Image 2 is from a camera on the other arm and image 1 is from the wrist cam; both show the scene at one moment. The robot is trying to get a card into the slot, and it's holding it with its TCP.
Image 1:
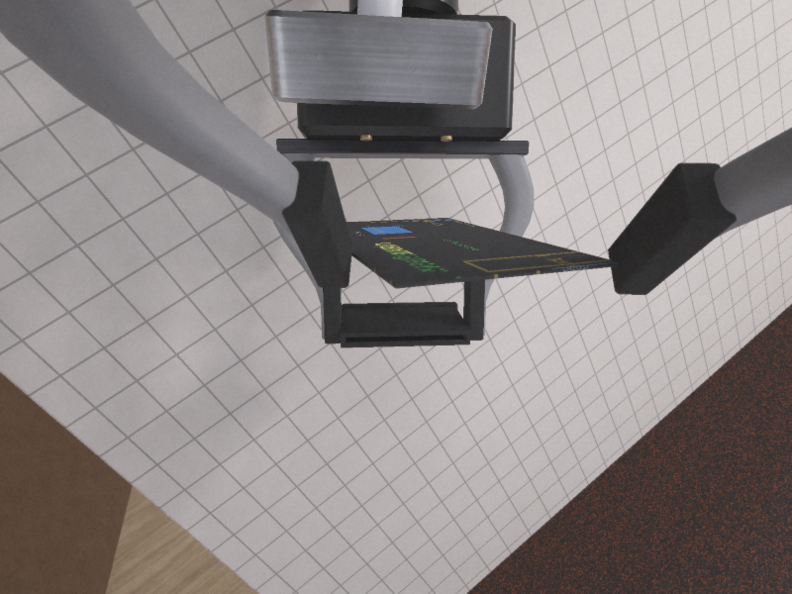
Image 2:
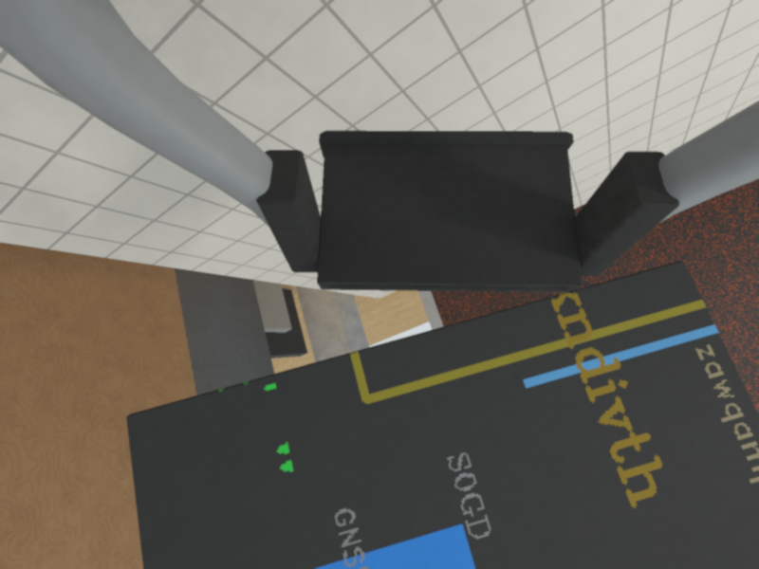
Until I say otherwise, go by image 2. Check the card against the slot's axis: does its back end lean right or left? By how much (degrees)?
Right, 16 deg
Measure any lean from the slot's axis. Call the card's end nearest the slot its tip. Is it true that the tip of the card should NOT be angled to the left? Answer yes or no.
yes
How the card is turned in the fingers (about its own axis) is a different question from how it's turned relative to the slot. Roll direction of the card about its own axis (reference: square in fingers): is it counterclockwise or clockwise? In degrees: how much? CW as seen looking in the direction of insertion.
0 deg
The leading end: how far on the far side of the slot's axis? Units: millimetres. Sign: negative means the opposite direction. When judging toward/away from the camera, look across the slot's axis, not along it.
-57.5
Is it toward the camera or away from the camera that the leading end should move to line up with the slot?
Away
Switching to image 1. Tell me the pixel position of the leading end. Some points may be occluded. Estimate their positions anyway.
x=383, y=221
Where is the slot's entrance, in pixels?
x=406, y=339
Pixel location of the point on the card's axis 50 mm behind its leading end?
x=441, y=244
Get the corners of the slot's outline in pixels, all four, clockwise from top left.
x=345, y=338, x=465, y=335, x=465, y=340, x=346, y=342
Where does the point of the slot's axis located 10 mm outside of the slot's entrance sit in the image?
x=408, y=348
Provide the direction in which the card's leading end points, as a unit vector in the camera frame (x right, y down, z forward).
[-0.35, -0.28, 0.89]
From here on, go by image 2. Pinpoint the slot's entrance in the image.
x=446, y=287
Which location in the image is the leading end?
x=413, y=335
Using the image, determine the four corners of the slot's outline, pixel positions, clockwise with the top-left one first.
x=329, y=284, x=567, y=287, x=563, y=290, x=330, y=287
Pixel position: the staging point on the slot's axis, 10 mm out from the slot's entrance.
x=447, y=329
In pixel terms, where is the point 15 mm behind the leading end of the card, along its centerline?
x=463, y=504
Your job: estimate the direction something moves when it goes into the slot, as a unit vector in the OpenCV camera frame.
[0.02, -0.97, 0.25]
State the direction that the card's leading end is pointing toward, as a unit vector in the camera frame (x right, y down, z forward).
[-0.27, -0.93, 0.25]
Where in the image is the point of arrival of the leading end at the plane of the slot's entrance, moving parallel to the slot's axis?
x=412, y=156
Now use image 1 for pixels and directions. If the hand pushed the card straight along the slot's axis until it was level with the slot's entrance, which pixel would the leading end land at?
x=381, y=215
